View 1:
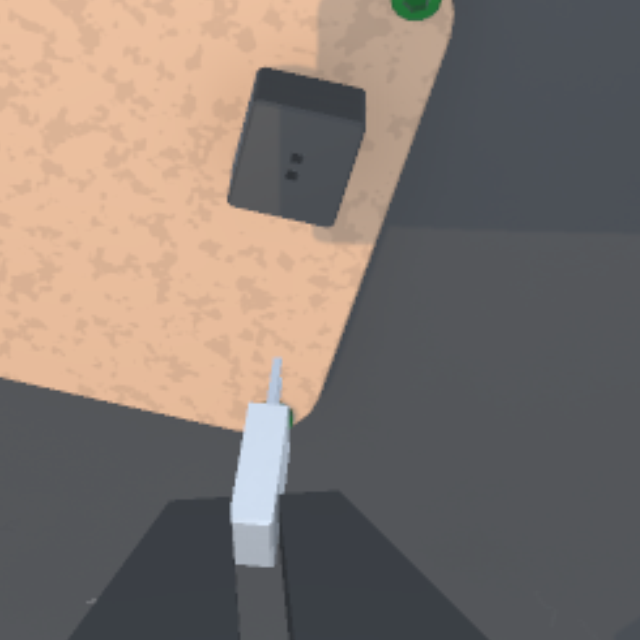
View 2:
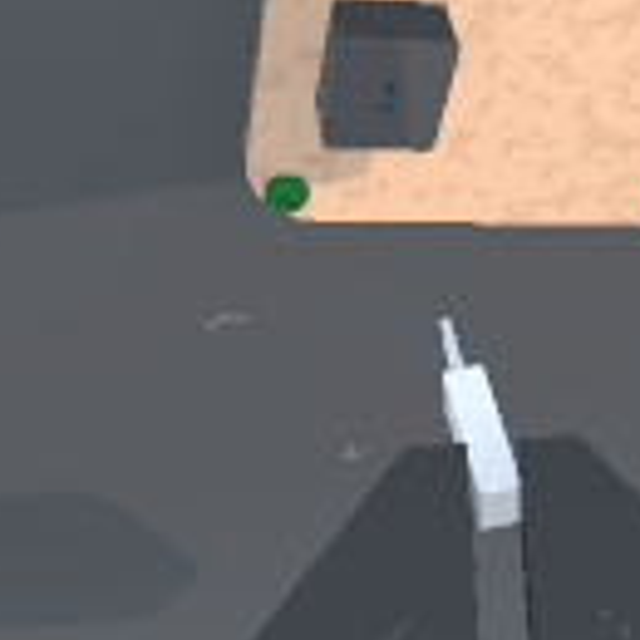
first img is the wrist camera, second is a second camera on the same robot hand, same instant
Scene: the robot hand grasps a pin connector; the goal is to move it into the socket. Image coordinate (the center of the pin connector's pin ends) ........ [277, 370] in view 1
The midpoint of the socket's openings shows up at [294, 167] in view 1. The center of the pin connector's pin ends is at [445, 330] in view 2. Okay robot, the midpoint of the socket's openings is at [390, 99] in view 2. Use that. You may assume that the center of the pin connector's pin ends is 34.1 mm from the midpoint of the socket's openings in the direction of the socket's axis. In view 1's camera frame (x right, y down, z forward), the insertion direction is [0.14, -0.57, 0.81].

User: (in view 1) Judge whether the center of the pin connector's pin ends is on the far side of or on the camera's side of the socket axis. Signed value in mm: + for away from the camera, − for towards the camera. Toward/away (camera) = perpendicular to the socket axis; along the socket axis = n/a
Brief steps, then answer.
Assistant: View 1: leading end at [277, 370], socket at [294, 167]
View 2: leading end at [445, 330], socket at [390, 99]
Let g be the gap along the axis, d the offset away from view 1's camera, and s the offset to the right in view 1
s ≈ 0.1 mm
In view 1 it looks 19.6 mm out along the axis: 0.57 g + 0.82 d = 19.6
In view 2 it looks 22.1 mm out along the axis: 0.65 g - 0.75 d - 0.14 s = 22.1
Solving: g = 34.2 mm, d = 0.1 mm
=> +0.1

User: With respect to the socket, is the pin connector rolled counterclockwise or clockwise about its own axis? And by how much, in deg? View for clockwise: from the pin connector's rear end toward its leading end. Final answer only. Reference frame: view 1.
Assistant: Counterclockwise, 14°
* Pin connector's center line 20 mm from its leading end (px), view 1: [252, 542]
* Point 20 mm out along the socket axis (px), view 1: [284, 275]
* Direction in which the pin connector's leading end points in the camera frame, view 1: [0.18, -0.58, 0.79]
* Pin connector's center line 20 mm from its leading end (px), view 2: [500, 505]
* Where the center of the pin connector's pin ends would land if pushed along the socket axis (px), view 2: [389, 98]
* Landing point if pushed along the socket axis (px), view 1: [295, 168]

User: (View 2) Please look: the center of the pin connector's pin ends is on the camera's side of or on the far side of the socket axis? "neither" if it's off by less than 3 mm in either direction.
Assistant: neither
